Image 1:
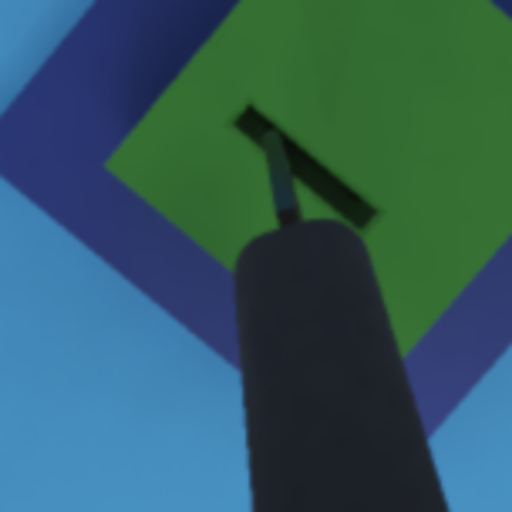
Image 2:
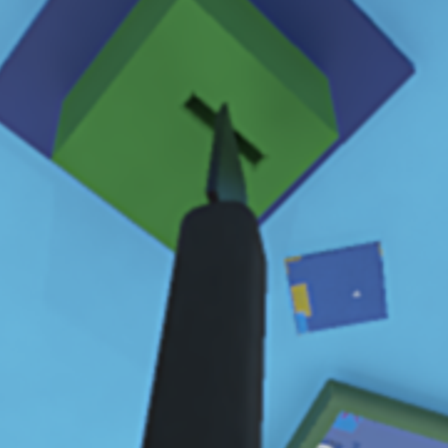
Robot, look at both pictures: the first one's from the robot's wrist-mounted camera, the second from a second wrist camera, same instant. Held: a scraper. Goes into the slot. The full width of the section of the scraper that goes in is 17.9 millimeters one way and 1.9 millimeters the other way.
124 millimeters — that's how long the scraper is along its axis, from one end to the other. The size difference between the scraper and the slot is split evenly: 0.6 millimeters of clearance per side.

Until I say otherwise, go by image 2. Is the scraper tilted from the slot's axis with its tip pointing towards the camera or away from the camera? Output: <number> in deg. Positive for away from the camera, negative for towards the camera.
6

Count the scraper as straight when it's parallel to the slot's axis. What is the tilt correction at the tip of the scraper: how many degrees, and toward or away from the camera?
6° toward the camera

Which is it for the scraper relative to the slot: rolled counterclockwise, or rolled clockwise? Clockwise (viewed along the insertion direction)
Clockwise

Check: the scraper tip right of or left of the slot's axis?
Right

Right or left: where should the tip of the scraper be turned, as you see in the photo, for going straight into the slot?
left

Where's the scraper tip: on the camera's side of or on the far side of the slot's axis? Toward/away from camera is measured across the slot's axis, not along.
Camera's side

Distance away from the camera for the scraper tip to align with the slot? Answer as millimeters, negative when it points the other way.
2
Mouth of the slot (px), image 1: [305, 168]
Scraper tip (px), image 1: [290, 197]
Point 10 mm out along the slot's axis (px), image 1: [304, 180]
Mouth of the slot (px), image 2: [225, 132]
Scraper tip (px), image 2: [234, 144]
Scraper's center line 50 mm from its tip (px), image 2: [221, 272]
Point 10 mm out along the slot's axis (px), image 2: [226, 157]
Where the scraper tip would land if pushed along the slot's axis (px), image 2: [233, 122]
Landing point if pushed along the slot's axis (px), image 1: [291, 187]

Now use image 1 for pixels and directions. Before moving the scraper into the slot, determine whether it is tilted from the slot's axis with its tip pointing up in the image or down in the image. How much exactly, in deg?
Up, 5°

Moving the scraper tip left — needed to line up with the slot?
No

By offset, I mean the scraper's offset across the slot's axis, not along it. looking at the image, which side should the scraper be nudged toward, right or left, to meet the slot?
right
